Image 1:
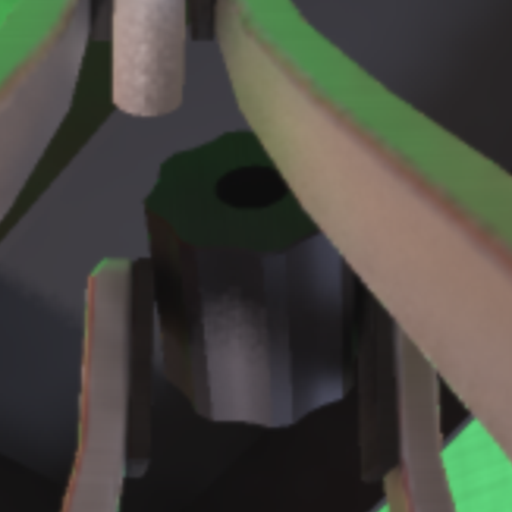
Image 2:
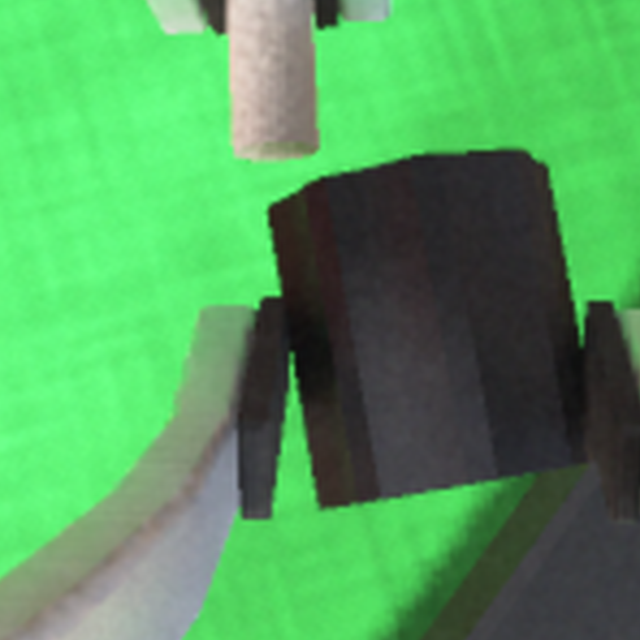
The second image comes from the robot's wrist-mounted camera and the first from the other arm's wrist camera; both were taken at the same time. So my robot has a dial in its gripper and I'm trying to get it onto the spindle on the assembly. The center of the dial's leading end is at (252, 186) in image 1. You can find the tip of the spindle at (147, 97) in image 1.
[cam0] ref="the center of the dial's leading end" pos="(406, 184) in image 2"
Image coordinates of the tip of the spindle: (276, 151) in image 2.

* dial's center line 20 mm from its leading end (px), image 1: (263, 351)
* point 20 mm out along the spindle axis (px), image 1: (143, 268)
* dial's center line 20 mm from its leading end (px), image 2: (459, 473)
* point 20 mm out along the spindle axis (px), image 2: (289, 424)
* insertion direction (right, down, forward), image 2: [-0.05, -0.99, 0.09]
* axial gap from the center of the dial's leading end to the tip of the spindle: 4.6 mm
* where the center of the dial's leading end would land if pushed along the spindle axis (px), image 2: (402, 119)
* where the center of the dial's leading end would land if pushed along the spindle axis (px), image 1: (255, 143)
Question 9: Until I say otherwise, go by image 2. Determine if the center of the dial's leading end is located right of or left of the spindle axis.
right
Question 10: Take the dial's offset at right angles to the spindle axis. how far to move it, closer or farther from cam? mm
farther, 8.0 mm
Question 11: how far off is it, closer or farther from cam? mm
closer, 8.0 mm
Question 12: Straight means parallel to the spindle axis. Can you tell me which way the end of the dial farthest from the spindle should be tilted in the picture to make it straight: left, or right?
Left
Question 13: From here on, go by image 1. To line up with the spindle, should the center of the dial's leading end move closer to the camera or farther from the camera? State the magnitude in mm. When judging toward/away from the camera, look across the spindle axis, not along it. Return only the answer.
farther, 7.1 mm
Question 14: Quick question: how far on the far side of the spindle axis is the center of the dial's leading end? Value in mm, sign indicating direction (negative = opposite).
-7.1
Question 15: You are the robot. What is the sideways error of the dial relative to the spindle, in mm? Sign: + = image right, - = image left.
+9.8 mm
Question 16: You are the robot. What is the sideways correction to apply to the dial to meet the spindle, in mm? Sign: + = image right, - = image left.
-9.8 mm
